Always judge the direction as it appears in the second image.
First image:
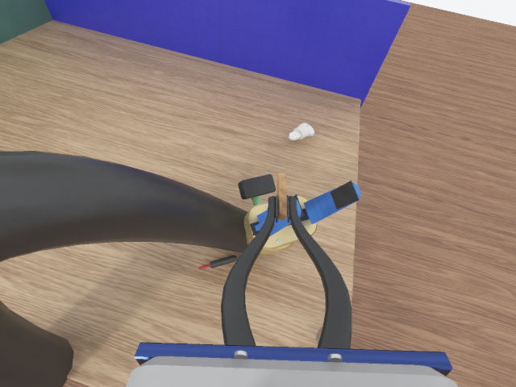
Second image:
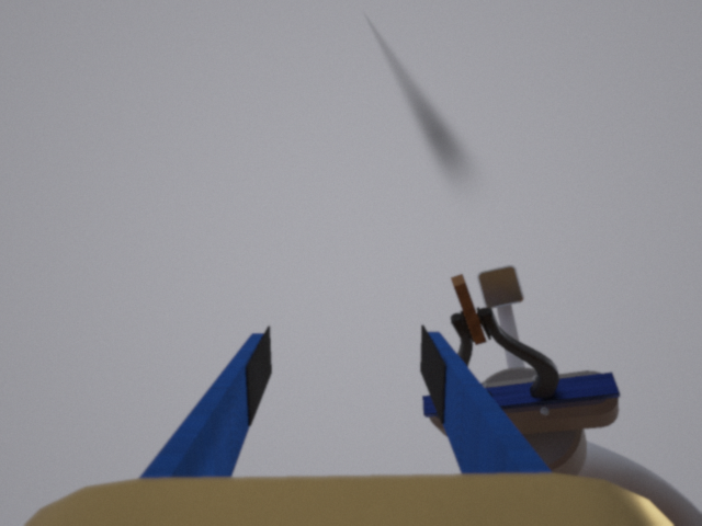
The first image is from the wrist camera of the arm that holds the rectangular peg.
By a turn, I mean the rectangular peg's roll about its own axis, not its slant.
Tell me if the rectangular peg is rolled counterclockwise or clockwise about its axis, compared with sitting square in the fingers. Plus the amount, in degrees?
10° counterclockwise
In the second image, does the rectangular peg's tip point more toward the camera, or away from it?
toward
